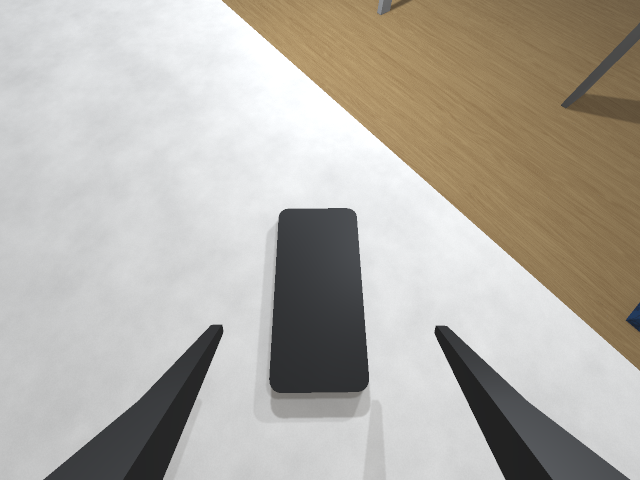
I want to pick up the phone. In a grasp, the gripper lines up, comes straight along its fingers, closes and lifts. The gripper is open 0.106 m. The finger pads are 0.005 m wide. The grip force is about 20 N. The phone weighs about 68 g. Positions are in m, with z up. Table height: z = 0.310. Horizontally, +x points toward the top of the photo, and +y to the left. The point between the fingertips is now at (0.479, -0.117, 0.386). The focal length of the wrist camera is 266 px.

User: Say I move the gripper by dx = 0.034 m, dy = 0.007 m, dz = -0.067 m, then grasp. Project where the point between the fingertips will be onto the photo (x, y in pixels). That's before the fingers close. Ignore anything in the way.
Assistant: (316, 291)

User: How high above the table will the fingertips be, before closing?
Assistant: 0.009 m

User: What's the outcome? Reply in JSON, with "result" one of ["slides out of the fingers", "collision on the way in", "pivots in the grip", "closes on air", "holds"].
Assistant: {"result": "holds"}

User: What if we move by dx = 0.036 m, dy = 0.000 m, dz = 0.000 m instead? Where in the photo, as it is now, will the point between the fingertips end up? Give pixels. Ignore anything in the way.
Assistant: (328, 260)

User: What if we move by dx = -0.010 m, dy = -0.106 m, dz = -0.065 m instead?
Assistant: (475, 352)
